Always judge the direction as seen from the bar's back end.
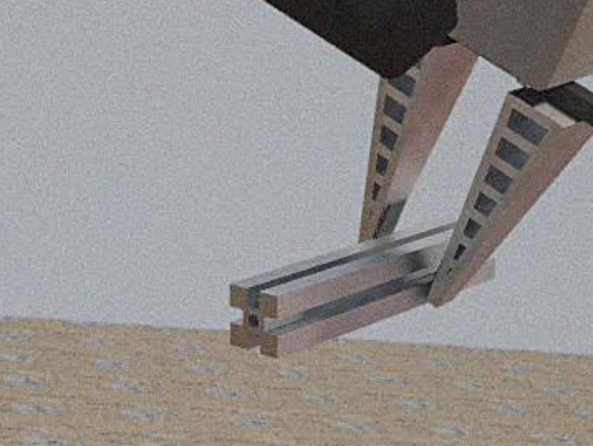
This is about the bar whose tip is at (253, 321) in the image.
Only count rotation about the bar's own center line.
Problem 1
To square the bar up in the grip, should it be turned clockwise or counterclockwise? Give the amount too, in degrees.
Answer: Counterclockwise, 25 deg
